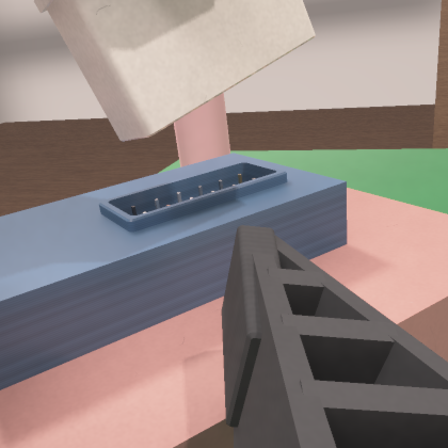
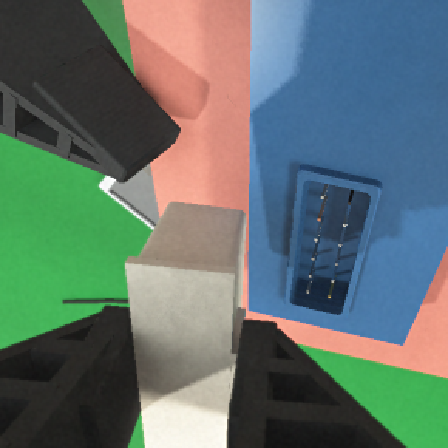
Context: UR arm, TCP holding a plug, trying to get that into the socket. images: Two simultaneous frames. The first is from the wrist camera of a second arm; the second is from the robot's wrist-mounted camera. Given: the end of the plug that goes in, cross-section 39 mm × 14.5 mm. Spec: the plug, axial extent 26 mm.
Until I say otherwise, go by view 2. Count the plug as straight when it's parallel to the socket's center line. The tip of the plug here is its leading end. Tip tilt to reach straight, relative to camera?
18° toward the camera.
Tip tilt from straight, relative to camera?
18° away from the camera.
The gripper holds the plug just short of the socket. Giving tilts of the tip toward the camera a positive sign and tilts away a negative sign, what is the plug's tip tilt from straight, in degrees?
-18°
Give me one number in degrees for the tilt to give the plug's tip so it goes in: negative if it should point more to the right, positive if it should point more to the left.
-7°
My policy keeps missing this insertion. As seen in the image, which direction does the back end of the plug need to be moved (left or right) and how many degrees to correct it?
Left, 7 degrees
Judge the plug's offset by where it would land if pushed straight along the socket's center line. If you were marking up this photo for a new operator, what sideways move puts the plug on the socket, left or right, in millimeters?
Right, 21.6 mm
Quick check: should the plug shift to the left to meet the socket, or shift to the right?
It should shift to the right.
